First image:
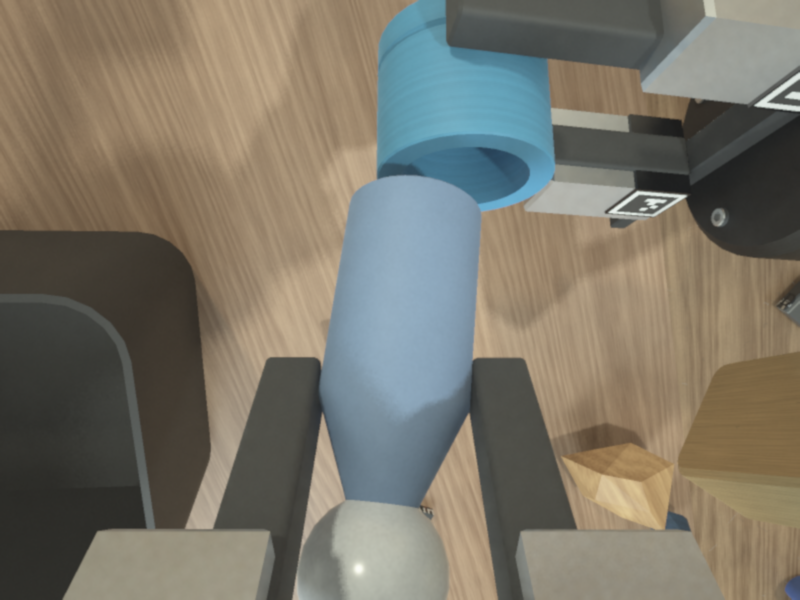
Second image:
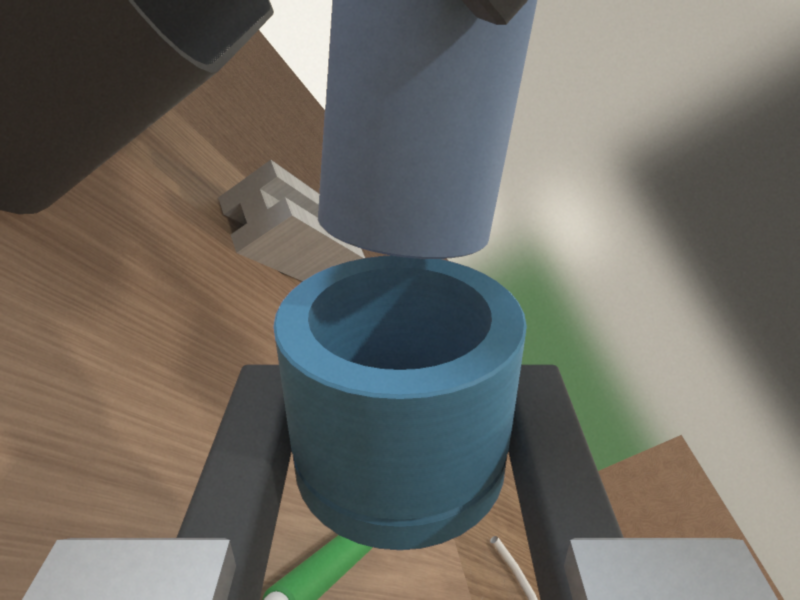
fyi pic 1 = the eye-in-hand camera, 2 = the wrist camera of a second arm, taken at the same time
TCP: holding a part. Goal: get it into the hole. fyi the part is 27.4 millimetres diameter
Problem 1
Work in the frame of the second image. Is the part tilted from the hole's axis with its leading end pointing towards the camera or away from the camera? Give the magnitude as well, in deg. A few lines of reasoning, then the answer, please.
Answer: If it were straight, the part would be seen about 65° from end-on
It's seen about 73° from end-on
Its tail end leans 73 - 65 = 8° away from the camera, so its leading end points towards the camera
Final answer: Towards, 8°

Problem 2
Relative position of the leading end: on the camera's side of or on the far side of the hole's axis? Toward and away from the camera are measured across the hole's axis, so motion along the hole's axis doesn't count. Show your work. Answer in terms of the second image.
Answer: The second image: leading end at (403, 228), hole at (399, 311)
The first image: leading end at (415, 212), hole at (464, 179)
Let g be the gap along the axis, d the offset away from the second image's camera, and s the offset to the right in the second image
s ≈ 0.5 mm
In the second image it looks 13.3 mm out along the axis: 0.83 g + 0.55 d = 13.3
In the first image it looks -10.3 mm across the axis (right is positive): -0.96 d + 0.29 s = -10.3
Solving: g = 8.8 mm, d = 10.9 mm
Final answer: Far side

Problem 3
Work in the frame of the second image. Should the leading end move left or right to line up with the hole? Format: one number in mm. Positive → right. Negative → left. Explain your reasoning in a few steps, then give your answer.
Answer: Leading end at (403, 228), hole at (399, 311)
Gap along the axis ≈ 8.7 mm
Pushed straight in, it lands at (403, 276)
Its miss has a component of 3.2 px right
Scale that way ≈ 6.23 px/mm
Offset = 3.2 / 6.23 = 0.5 mm
Final answer: -0.5

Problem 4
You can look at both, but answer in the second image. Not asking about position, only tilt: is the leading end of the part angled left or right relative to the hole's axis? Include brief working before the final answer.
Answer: Leading end at (403, 228)
20 mm back along its center line: (420, 97)
If it were straight, that would be at (403, 99)
The difference has a component of 17.3 px right
At about 6.97 px/mm, that's 17.3 / 6.97 = 2.5 mm
Its tail end leans asin(2.5 / 20) = 7° that way, so its leading end points left
Final answer: Left
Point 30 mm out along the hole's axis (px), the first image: (468, 315)
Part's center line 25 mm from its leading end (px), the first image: (402, 325)
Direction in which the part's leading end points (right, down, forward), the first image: [0.11, -0.92, 0.38]
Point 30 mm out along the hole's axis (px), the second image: (399, 108)
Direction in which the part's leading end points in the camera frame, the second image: [-0.12, 0.90, 0.41]
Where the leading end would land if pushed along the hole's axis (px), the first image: (415, 174)

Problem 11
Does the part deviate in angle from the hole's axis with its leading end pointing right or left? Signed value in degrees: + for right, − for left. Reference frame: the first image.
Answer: 6

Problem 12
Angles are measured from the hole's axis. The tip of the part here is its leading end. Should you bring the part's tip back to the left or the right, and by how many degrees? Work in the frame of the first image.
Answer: The left, 6°
